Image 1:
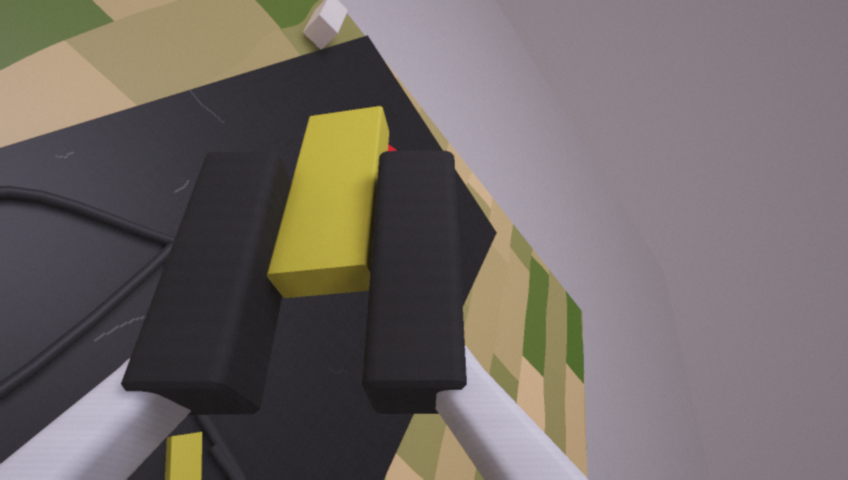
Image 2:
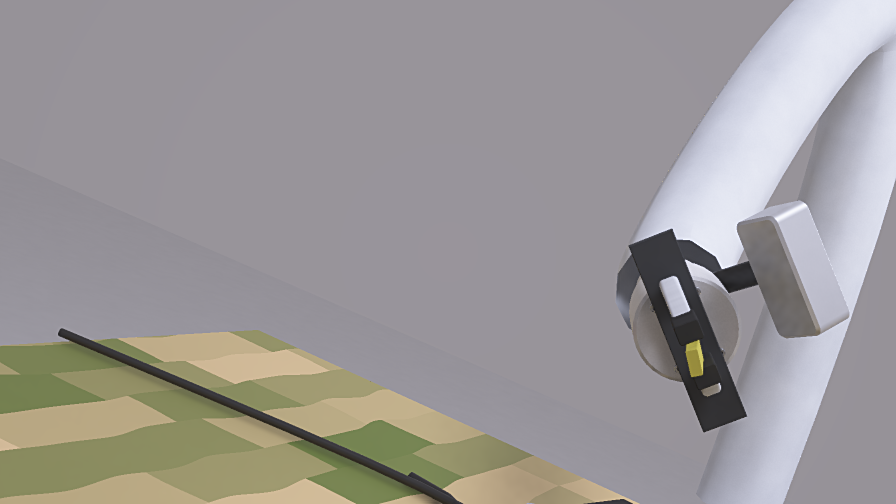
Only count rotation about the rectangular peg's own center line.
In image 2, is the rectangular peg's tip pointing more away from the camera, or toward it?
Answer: toward
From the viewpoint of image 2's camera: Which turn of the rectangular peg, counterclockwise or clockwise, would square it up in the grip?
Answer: counterclockwise
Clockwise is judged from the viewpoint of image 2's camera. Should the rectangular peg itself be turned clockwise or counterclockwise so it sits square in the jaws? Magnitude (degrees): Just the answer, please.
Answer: counterclockwise, 9°
